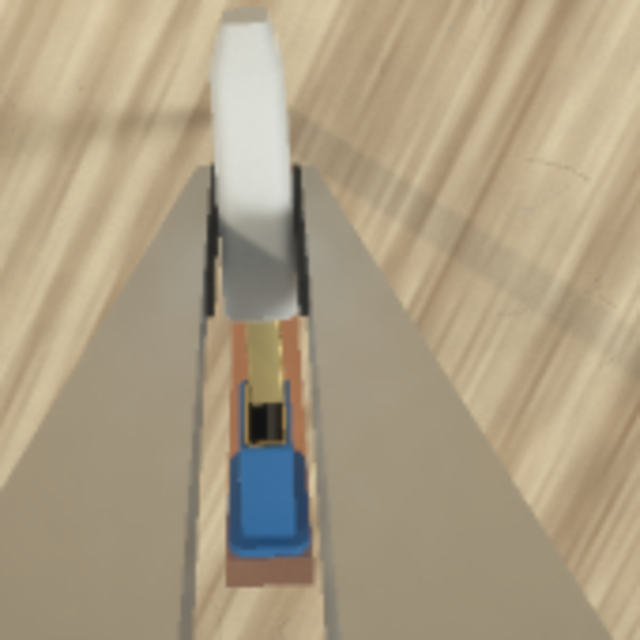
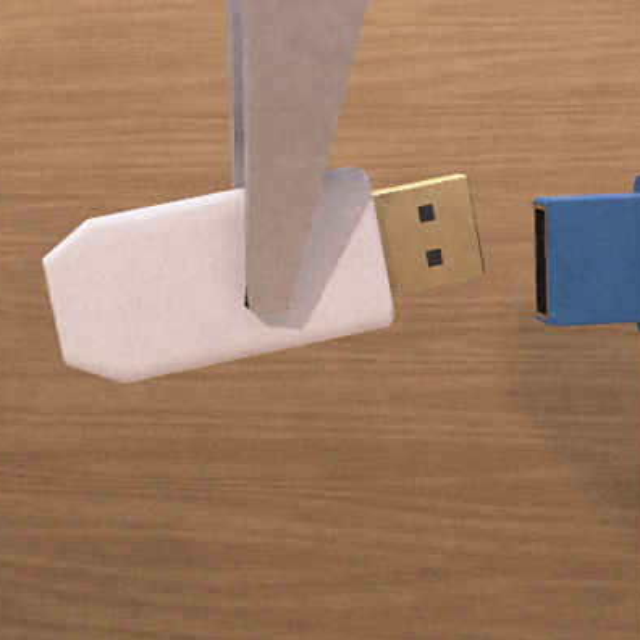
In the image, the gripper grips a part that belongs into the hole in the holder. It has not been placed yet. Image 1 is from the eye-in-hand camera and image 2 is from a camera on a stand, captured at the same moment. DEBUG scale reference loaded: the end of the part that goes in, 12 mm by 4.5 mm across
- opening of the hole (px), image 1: x=265, y=412
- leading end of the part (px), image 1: x=267, y=381
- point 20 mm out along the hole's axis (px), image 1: x=260, y=280
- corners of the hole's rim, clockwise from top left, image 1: x=248, y=384, x=281, y=383, x=283, y=442, x=247, y=444
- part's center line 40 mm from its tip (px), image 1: x=249, y=87
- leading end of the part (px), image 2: x=472, y=224
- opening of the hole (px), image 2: x=541, y=261
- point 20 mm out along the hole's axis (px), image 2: x=374, y=269
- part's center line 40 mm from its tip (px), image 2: x=139, y=294
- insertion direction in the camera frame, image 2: [0.99, -0.06, 0.16]
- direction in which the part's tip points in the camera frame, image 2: [0.96, -0.22, 0.16]
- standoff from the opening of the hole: 8 mm
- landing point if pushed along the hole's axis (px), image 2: x=539, y=221
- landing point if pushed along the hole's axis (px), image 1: x=269, y=435

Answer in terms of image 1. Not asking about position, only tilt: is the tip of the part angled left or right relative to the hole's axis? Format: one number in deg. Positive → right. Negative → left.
2

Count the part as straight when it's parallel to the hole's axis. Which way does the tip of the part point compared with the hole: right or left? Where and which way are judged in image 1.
Right

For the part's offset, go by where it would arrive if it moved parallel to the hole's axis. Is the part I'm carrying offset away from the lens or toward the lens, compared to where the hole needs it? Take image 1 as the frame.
It's offset toward the lens.

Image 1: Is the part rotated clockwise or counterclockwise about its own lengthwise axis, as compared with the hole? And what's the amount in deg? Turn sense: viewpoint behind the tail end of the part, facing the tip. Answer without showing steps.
0 degrees

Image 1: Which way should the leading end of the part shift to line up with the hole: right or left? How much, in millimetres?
0 mm

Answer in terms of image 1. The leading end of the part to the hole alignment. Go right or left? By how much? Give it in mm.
0 mm

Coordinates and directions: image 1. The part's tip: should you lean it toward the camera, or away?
away

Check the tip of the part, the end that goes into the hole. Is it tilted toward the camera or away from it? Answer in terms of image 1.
Toward the camera
